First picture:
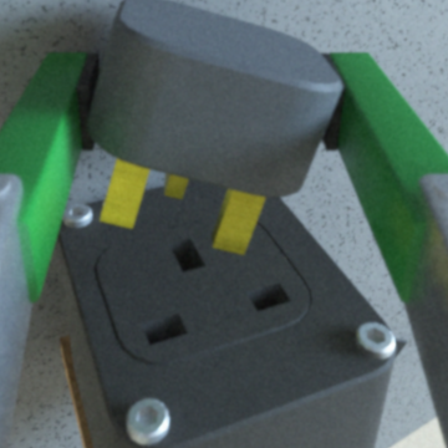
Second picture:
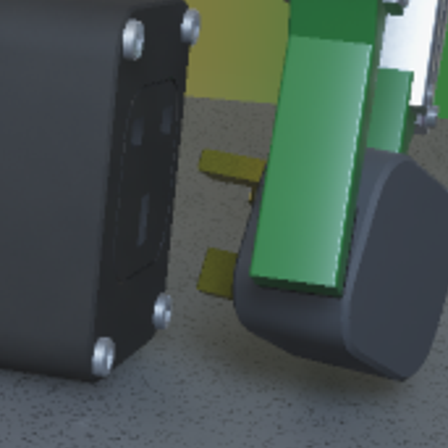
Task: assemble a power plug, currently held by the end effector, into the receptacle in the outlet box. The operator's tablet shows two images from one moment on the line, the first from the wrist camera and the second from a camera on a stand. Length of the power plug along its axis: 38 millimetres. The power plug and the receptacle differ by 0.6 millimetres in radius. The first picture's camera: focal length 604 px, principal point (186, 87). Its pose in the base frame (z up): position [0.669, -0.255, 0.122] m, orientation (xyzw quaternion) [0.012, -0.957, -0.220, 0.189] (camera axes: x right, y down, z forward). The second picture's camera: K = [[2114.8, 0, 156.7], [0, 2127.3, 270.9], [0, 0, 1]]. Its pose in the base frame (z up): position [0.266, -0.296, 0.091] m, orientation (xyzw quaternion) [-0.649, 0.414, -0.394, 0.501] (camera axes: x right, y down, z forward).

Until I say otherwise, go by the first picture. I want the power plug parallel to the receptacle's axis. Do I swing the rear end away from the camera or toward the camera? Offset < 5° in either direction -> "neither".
toward

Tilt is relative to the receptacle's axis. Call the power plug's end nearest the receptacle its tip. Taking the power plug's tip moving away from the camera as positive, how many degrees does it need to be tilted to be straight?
7°

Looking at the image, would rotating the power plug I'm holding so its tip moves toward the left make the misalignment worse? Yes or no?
Yes

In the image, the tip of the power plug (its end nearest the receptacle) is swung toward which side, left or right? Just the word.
left

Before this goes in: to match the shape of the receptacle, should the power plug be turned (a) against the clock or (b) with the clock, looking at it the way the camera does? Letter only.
a

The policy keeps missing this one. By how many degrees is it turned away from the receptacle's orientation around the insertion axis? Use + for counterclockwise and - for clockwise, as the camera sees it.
-21°

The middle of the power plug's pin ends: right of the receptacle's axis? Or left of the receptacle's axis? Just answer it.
left

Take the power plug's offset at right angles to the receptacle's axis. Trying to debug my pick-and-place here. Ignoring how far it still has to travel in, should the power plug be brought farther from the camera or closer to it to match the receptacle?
Closer
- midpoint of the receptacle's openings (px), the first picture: (199, 278)
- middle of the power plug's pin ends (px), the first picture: (172, 207)
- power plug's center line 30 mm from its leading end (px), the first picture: (214, 75)
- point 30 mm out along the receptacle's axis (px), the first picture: (201, 157)
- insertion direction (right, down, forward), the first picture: [0.00, 0.89, 0.45]
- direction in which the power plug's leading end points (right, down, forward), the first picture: [-0.28, 0.90, 0.33]
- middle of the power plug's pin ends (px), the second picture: (216, 230)
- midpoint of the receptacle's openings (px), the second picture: (147, 178)
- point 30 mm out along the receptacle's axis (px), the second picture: (310, 200)
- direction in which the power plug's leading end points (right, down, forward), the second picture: [-0.85, -0.19, 0.49]
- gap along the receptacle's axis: 13.1 mm
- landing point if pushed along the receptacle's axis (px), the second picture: (146, 221)
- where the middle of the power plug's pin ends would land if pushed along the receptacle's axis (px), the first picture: (173, 256)
